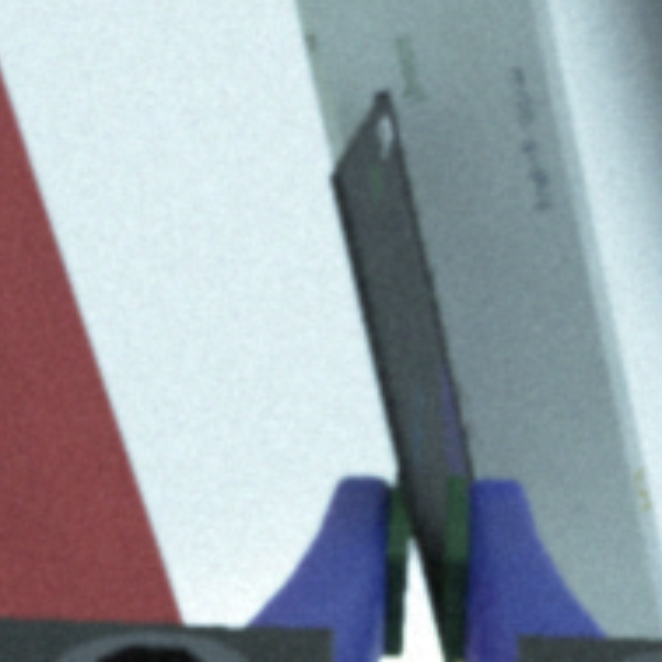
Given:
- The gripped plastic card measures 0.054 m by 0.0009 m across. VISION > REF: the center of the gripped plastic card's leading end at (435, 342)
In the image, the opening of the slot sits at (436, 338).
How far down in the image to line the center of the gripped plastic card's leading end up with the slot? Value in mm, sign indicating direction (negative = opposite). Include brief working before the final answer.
Tip at (435, 342), slot at (436, 338)
Gap along the axis ≈ 1.3 mm
Pushed straight in, it lands at (435, 340)
Its miss has a component of 2.0 px down in the image
Scale that way ≈ 9.01 px/mm
Offset = 2.0 / 9.01 = 0.2 mm
Answer: -0.2
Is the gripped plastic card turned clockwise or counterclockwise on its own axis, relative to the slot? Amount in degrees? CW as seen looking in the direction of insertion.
0°
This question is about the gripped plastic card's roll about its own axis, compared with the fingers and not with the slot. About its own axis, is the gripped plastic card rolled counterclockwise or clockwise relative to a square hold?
counterclockwise
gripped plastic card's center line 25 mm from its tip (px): (434, 389)
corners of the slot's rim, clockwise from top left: (374, 99), (389, 95), (495, 567), (480, 570)
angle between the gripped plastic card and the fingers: 0°
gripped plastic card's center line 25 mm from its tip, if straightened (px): (434, 389)
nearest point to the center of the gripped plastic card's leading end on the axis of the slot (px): (436, 340)
